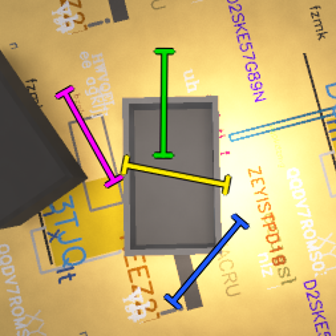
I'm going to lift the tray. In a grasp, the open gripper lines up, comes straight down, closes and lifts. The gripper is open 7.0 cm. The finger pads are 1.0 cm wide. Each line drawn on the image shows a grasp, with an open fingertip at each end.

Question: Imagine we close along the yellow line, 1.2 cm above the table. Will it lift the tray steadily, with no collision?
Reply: Yes
